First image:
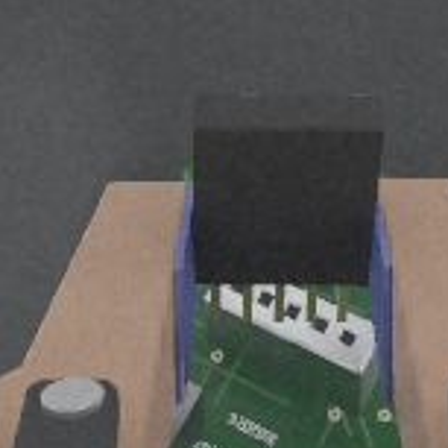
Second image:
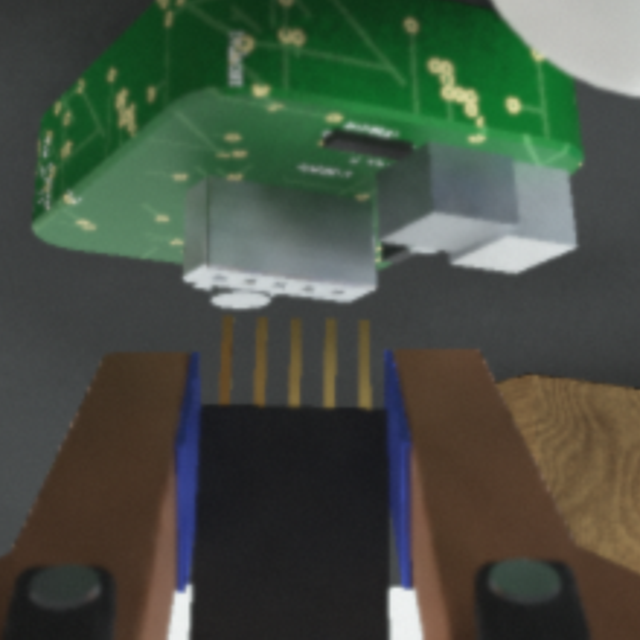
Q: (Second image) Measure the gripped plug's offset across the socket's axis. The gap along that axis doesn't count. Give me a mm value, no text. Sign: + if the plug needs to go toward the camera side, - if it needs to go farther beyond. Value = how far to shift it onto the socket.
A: -3.4
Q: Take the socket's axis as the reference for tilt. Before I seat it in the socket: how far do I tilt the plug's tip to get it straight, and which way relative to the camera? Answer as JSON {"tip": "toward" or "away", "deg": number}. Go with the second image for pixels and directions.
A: {"tip": "away", "deg": 3}
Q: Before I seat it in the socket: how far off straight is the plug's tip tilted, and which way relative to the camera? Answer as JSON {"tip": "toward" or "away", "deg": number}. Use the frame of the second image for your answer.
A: {"tip": "toward", "deg": 3}
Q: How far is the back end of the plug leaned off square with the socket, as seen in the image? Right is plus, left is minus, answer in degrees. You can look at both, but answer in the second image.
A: -2°
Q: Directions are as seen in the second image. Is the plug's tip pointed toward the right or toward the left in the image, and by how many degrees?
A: Toward the right, 2°
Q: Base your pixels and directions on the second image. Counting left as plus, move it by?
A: 1.6 mm
